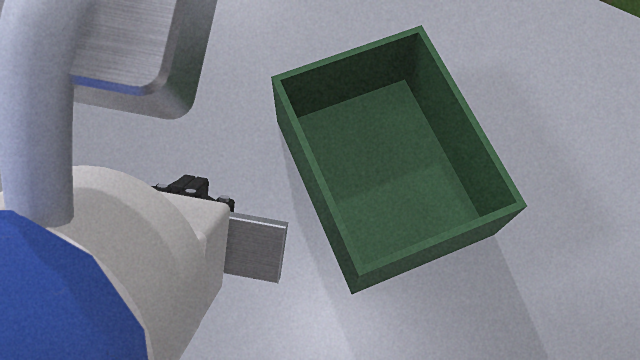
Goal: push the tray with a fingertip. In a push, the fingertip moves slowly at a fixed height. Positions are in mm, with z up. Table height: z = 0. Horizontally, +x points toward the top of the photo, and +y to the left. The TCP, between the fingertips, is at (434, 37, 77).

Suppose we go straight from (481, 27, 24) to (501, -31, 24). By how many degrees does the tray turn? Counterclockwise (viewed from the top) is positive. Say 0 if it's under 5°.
-16
